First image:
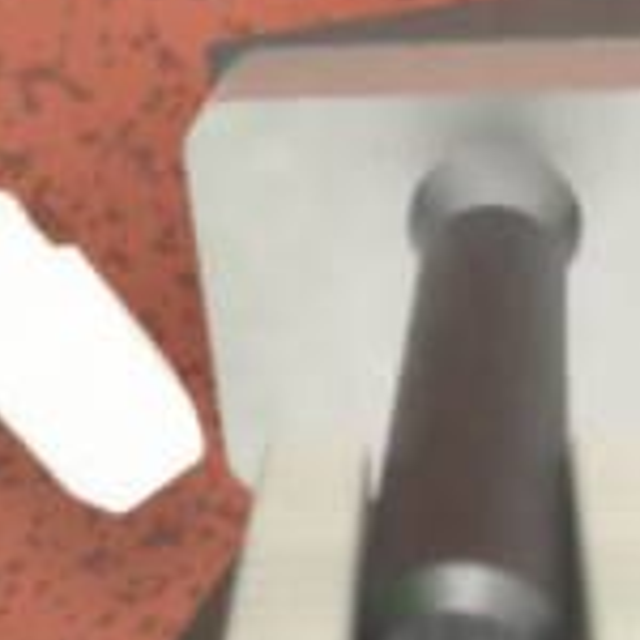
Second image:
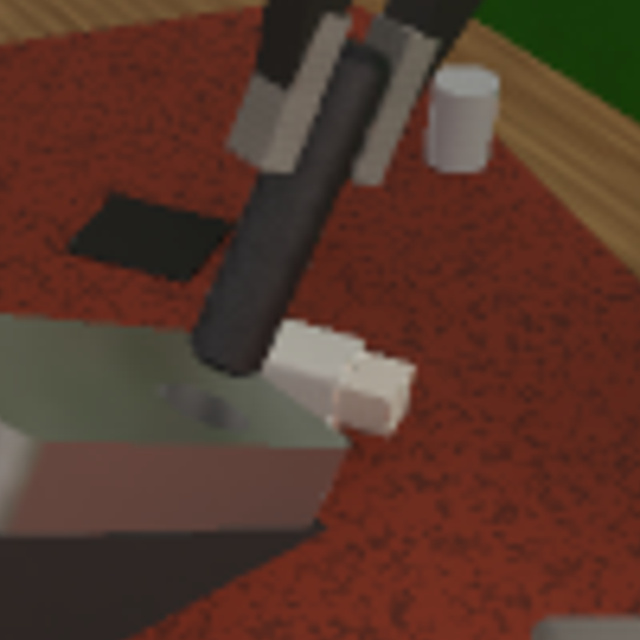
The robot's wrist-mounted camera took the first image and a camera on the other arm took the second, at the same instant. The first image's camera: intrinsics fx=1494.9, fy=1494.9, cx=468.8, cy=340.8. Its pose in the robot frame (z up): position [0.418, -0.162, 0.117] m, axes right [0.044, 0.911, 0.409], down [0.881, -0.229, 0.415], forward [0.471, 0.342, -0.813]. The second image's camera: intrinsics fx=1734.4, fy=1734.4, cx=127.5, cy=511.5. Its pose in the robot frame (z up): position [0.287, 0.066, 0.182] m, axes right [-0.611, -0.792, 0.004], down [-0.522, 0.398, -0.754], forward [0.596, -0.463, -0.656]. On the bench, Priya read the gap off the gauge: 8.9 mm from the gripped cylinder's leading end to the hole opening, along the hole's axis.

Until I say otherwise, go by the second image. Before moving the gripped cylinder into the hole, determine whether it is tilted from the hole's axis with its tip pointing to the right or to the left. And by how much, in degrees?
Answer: 0 degrees
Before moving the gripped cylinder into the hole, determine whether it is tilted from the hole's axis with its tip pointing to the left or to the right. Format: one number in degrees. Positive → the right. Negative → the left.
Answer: 0
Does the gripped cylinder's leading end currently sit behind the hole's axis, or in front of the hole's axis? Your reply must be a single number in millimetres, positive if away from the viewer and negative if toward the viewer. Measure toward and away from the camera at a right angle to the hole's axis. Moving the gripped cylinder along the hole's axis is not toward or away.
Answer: 0.0
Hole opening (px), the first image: [494, 227]
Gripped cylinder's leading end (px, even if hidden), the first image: [492, 264]
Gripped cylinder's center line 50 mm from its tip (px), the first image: [468, 564]
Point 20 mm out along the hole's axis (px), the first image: [487, 313]
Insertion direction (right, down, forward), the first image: [0.05, -0.47, 0.88]
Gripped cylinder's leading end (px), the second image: [221, 364]
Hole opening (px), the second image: [203, 406]
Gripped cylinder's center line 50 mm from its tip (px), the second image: [330, 110]
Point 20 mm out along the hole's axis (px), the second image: [245, 311]
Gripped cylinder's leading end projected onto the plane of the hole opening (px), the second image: [202, 406]
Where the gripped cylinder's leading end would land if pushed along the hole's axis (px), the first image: [495, 228]
